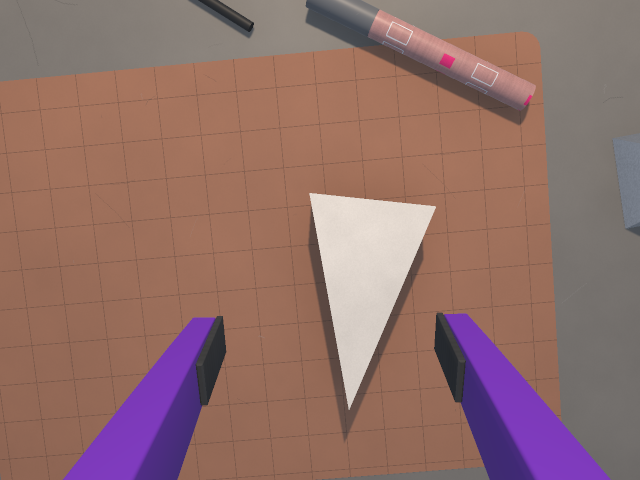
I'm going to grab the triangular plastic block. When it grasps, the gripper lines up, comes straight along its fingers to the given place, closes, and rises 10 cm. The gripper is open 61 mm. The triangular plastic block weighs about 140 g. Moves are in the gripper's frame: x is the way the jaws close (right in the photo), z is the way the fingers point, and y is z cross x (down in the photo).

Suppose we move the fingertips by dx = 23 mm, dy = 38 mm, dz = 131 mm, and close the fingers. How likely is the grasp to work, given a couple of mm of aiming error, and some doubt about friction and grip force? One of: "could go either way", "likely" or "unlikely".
likely
